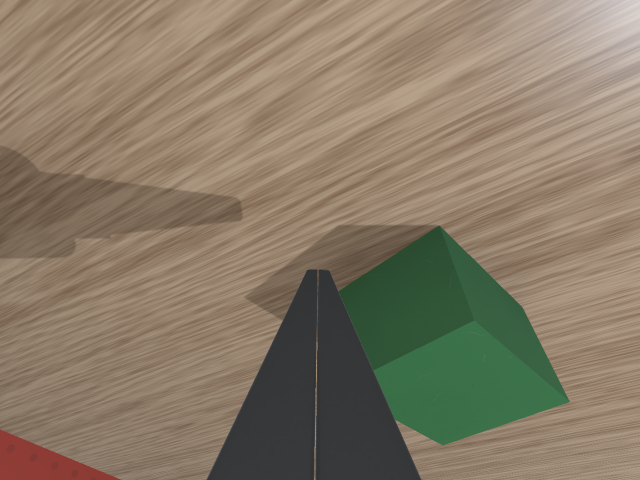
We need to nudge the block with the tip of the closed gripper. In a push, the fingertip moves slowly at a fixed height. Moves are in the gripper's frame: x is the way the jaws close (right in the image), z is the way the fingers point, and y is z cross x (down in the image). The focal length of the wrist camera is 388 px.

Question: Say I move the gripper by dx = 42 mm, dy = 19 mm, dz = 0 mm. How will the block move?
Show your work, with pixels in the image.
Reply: The push goes from (318, 277) to (459, 324).
In the image, it goes mostly right.
The center of mass is at (441, 342). Projected to the push's height, it's at (448, 369).
The push's line passes above the center of mass.
Pushing right, above the center of mass, turns it clockwise.
Answer: It slides, and turns clockwise by about 20° (seen from above).
